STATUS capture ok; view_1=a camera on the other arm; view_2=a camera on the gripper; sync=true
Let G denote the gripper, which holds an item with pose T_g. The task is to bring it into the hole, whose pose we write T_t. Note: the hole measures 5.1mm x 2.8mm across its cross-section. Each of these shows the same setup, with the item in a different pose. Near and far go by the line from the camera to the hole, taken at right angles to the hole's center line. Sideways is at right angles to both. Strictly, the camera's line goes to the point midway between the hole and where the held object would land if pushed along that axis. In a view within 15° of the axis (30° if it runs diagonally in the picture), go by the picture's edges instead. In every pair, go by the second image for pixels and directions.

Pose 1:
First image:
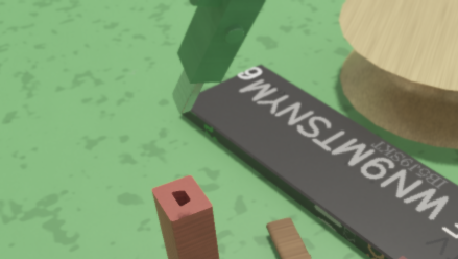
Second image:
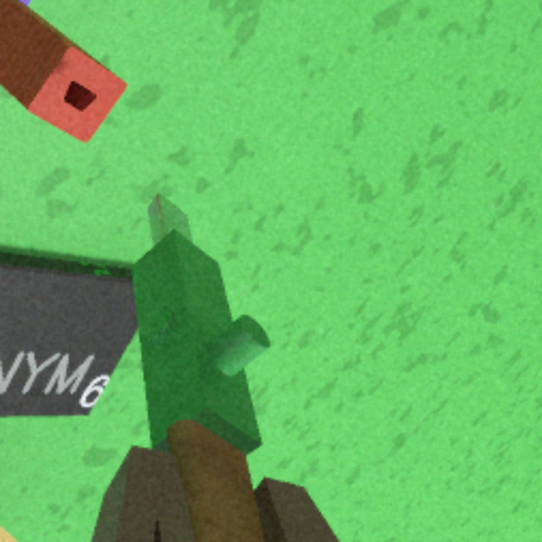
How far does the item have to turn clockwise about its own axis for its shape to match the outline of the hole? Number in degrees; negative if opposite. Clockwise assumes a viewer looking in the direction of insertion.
-1

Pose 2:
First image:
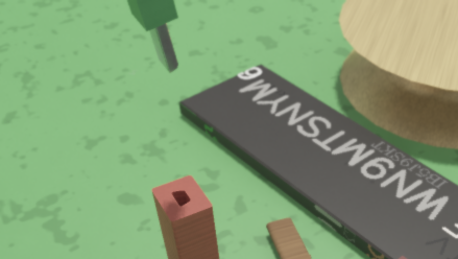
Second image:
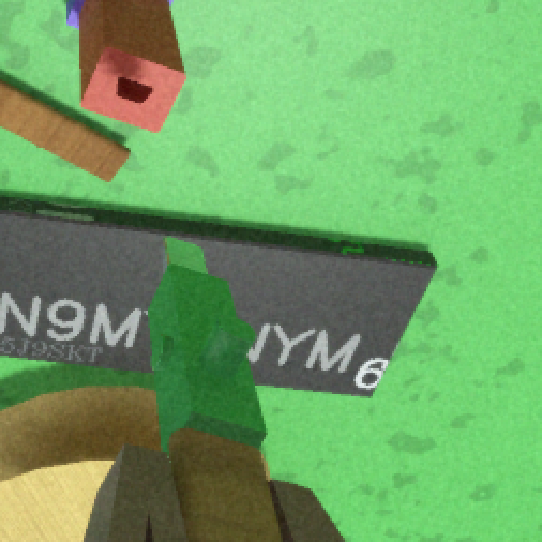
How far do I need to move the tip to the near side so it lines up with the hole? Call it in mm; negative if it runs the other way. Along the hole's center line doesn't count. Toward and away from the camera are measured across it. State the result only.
+6.5
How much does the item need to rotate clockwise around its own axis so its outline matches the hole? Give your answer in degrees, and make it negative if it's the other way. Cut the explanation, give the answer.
+2

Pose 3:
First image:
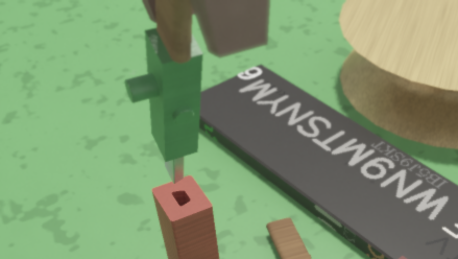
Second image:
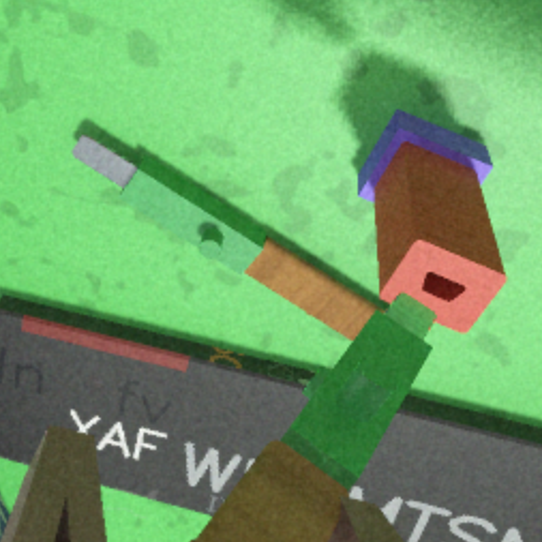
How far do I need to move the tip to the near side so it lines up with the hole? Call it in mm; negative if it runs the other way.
-4.8
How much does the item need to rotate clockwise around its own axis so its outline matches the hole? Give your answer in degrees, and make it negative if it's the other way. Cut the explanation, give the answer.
-2

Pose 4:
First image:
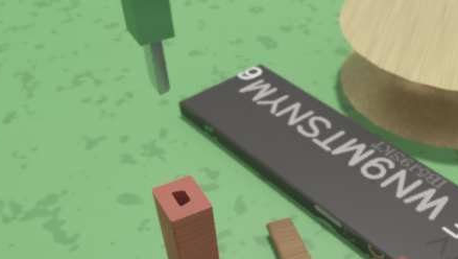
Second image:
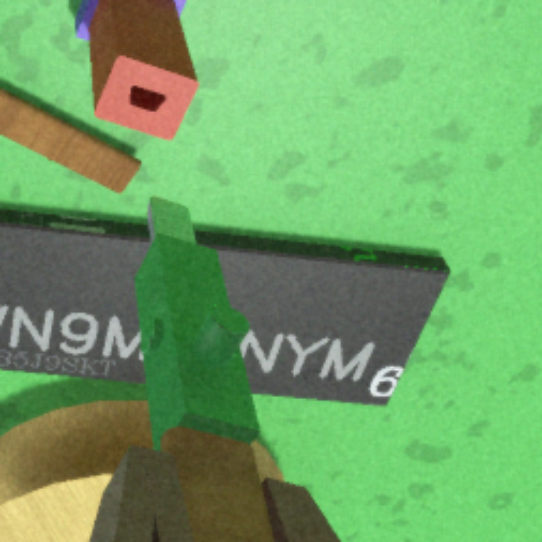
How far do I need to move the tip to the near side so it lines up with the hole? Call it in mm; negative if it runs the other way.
0.0
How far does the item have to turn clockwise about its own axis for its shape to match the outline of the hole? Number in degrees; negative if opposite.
0

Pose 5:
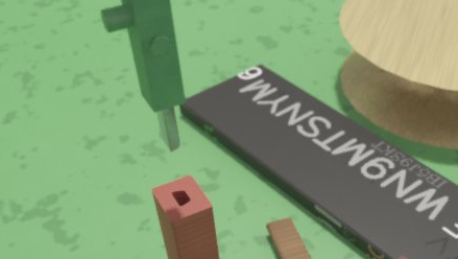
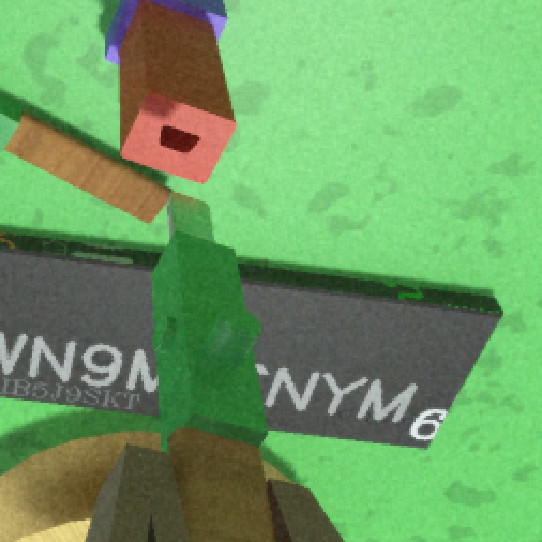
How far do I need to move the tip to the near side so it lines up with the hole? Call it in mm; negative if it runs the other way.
0.0
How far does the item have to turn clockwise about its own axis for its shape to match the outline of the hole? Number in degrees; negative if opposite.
0
